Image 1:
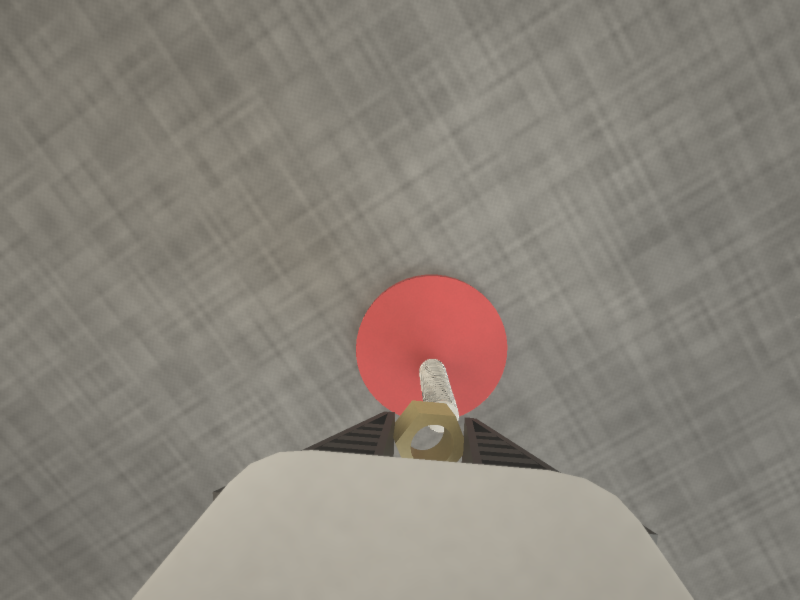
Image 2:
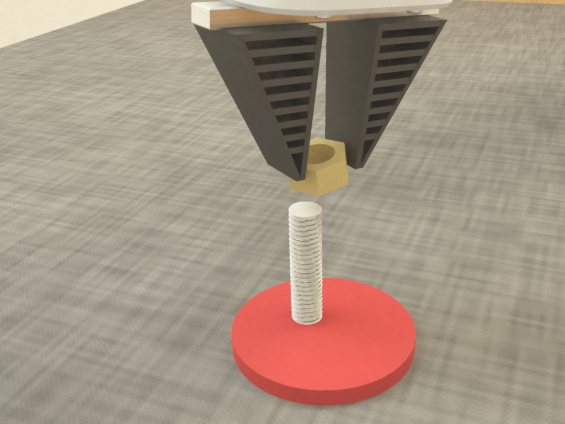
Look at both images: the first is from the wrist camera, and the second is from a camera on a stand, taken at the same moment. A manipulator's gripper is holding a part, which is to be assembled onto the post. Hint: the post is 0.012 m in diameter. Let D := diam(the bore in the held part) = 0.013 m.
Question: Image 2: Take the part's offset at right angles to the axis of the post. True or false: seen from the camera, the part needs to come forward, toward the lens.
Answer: True

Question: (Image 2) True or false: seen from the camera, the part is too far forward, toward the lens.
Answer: False

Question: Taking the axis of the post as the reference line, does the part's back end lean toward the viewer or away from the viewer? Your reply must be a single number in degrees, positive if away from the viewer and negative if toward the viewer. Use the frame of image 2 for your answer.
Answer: -8.4

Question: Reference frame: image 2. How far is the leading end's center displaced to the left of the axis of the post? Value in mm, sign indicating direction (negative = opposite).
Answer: -5.3

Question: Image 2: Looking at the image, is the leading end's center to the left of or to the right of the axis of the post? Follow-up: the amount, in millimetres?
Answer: 5.3 mm right

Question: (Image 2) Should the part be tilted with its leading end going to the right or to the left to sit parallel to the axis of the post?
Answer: left
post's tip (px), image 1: (442, 417)
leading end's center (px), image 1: (424, 430)
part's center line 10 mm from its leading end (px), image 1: (432, 445)
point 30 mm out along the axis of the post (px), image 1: (452, 468)
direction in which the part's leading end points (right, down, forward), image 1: [-0.17, -0.13, 0.98]
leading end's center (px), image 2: (319, 178)
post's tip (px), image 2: (305, 208)
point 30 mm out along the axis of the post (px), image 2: (303, 126)
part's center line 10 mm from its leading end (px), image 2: (316, 154)
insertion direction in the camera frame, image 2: [0.03, 0.89, 0.46]
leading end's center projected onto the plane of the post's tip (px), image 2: (320, 203)
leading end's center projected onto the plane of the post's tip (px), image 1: (422, 417)

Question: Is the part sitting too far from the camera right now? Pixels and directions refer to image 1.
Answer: No
